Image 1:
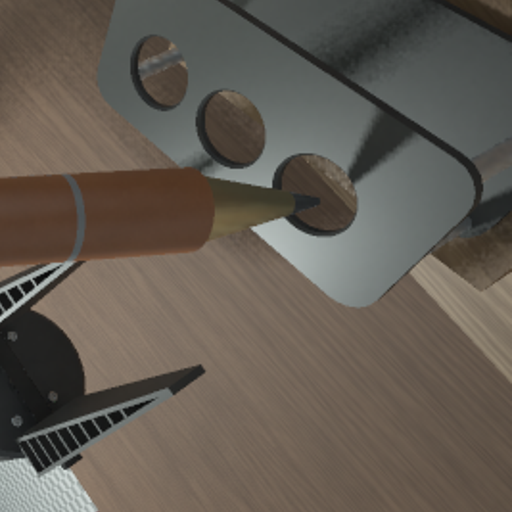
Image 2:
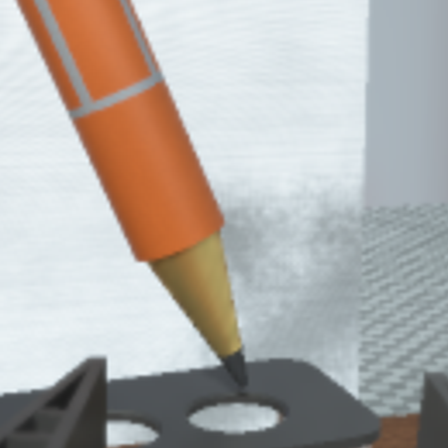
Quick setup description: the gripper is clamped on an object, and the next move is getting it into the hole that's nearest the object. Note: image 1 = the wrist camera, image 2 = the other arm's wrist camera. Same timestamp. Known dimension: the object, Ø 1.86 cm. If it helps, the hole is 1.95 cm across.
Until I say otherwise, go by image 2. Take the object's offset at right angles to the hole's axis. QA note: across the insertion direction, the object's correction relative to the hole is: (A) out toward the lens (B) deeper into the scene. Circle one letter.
A
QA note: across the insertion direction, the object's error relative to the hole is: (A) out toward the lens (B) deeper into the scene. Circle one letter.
B
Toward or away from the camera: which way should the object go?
Toward the camera
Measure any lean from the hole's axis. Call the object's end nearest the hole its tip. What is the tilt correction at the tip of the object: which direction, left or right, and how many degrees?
Left, 21.8°
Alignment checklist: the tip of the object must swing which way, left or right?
left
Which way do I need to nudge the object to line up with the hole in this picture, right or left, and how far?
Left, 2 mm
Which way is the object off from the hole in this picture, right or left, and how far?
Right, 2 mm
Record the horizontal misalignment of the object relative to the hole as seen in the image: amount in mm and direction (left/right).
2 mm right
